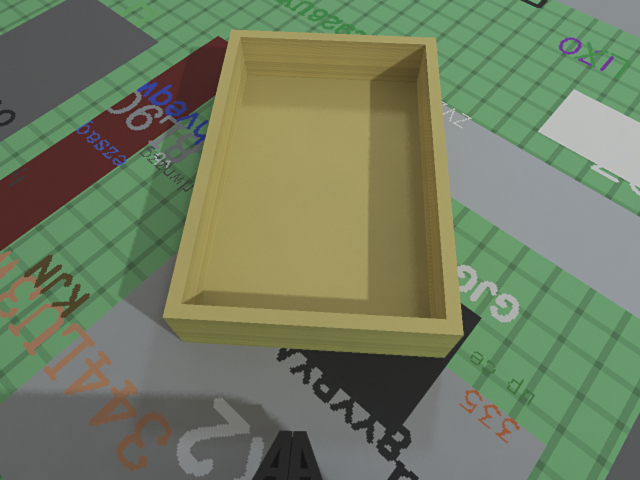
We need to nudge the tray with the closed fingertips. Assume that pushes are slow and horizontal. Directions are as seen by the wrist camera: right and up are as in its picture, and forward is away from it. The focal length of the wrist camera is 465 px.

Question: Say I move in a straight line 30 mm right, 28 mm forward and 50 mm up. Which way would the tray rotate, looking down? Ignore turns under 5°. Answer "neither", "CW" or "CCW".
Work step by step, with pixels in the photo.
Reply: The push goes from (293, 450) to (395, 250).
In the photo, it goes mostly up.
The center of mass is at (323, 179).
The push's line passes right of the center of mass.
Pushing up, right of the center of mass, turns it counterclockwise.
Answer: CCW

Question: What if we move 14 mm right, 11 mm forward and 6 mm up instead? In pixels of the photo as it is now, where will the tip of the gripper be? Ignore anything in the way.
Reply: (347, 410)

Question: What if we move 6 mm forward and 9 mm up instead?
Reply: (294, 407)
